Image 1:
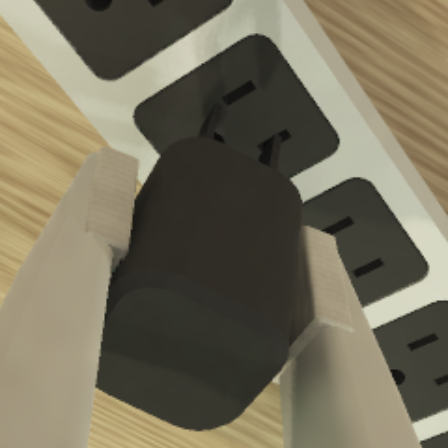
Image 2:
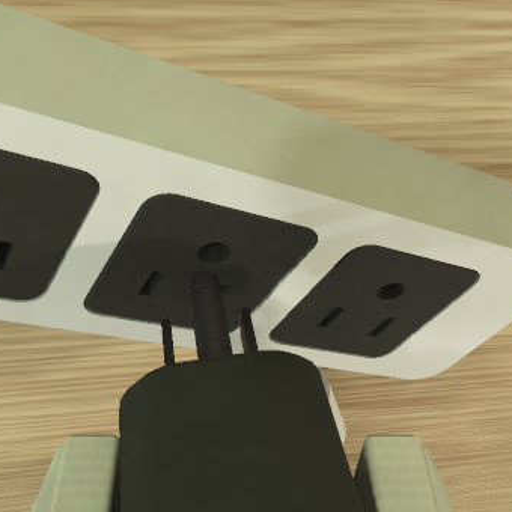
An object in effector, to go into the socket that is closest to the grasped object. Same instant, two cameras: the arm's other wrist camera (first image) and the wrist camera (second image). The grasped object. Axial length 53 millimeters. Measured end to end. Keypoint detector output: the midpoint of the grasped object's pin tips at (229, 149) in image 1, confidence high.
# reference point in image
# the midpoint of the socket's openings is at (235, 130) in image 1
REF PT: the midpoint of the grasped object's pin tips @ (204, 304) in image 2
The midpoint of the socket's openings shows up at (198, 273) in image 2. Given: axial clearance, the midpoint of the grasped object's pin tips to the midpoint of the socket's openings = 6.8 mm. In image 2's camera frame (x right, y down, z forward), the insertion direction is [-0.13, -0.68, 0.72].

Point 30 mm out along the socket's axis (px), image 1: (226, 212)
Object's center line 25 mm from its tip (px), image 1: (208, 232)
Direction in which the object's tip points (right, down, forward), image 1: [0.18, -0.53, 0.83]
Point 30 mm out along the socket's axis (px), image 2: (218, 460)
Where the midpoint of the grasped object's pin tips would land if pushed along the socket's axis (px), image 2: (200, 269)
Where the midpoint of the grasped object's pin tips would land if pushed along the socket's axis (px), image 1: (231, 133)
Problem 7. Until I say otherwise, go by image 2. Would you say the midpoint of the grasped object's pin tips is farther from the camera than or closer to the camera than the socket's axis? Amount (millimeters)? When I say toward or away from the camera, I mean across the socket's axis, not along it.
1.2 mm closer
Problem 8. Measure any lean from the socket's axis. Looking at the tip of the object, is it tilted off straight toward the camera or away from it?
Away
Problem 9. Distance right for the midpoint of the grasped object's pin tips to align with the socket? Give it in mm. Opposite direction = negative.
-0.5
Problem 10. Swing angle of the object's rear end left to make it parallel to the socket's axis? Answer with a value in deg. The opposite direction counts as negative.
2.0
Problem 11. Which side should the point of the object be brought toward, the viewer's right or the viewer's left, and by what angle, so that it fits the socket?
The viewer's right, 2.0°
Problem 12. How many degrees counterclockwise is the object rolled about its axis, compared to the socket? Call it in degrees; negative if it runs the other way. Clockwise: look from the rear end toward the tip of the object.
27.6
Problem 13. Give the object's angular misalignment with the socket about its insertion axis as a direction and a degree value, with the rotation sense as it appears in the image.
anticlockwise 27.6 deg
